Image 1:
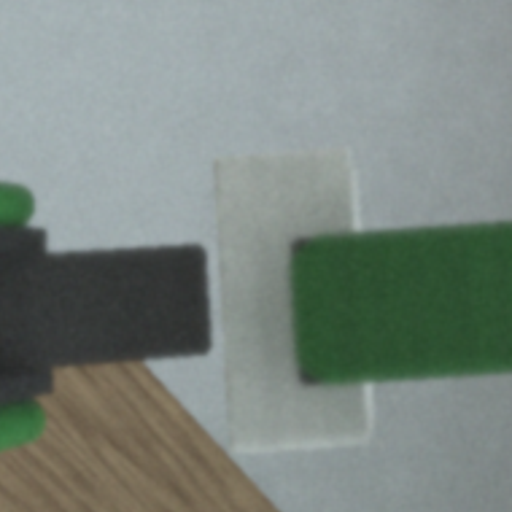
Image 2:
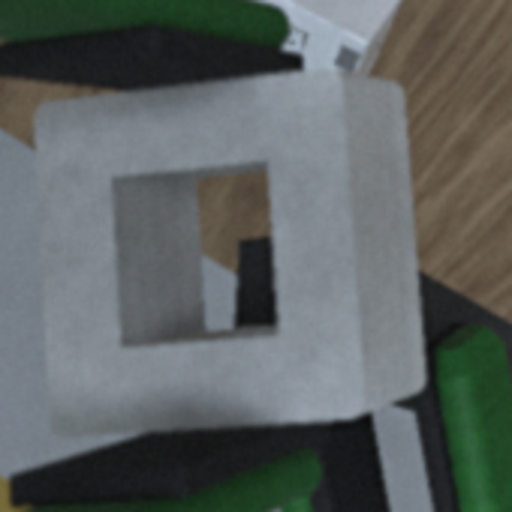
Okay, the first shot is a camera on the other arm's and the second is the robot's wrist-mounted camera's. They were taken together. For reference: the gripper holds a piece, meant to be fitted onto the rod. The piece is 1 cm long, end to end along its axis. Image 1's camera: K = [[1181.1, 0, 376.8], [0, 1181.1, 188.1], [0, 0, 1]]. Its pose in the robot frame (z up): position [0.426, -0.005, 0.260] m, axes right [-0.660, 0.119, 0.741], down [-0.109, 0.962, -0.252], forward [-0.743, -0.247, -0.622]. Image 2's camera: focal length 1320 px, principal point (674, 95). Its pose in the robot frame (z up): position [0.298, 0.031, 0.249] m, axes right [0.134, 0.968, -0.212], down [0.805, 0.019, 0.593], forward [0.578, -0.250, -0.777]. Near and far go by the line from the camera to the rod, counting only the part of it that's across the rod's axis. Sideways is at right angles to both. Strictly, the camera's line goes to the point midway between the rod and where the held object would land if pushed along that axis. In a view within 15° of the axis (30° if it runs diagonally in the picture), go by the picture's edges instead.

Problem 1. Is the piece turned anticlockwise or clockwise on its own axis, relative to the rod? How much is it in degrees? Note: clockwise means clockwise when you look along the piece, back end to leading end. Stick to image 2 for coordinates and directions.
Clockwise, 2°
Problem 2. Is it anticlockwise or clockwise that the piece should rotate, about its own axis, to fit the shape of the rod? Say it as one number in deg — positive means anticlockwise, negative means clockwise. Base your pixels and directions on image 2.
2
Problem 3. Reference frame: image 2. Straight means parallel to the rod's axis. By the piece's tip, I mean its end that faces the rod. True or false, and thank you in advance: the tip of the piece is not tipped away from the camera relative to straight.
False
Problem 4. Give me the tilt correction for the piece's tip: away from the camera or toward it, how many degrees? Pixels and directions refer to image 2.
Toward the camera, 9°
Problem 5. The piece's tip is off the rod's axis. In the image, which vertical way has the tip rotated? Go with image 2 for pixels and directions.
Up
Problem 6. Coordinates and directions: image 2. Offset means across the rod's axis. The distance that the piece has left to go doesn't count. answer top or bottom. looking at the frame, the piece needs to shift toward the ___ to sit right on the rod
bottom
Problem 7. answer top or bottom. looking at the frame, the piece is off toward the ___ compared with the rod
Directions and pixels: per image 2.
top
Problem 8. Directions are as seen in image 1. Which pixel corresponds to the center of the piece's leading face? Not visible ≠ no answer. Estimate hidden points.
(240, 305)
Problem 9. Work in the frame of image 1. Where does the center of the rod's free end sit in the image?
(202, 299)
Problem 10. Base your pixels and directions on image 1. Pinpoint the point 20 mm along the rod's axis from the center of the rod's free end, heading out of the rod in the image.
(434, 282)
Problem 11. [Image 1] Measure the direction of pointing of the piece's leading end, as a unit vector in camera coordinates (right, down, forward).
[-1.00, 0.07, 0.01]
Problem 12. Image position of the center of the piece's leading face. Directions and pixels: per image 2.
(271, 247)
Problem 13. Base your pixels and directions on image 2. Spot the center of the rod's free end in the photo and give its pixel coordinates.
(284, 286)
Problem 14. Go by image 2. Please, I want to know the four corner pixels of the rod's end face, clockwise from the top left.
(241, 244), (332, 232), (328, 330), (235, 342)
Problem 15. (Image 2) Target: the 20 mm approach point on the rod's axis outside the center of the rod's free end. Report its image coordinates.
(121, 214)
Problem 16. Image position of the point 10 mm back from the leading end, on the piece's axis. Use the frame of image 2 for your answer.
(195, 254)
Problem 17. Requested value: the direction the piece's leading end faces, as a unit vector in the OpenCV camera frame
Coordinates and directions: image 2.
[0.20, 0.07, 0.98]
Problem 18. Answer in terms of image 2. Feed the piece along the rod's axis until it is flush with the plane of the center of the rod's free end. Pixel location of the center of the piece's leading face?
(294, 259)
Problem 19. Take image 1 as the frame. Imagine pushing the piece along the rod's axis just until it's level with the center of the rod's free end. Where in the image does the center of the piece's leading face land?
(200, 308)
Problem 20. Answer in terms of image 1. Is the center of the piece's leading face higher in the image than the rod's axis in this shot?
No
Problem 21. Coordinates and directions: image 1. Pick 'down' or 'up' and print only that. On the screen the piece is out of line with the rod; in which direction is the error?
down
